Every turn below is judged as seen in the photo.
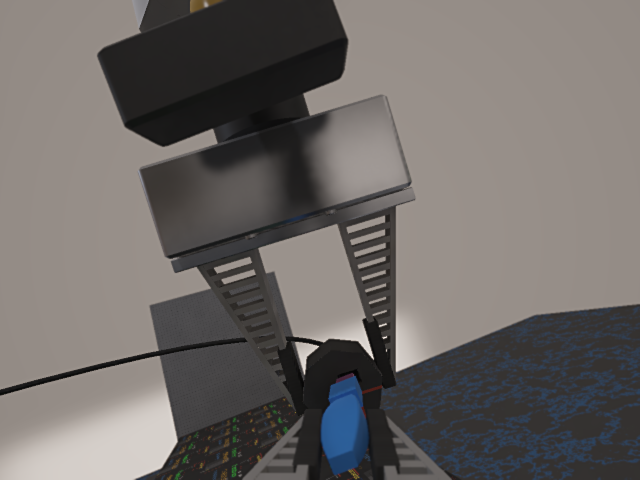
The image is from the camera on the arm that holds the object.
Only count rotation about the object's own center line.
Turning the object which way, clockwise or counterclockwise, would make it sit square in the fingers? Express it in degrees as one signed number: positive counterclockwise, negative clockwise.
-21
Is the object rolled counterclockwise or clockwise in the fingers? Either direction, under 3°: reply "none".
counterclockwise
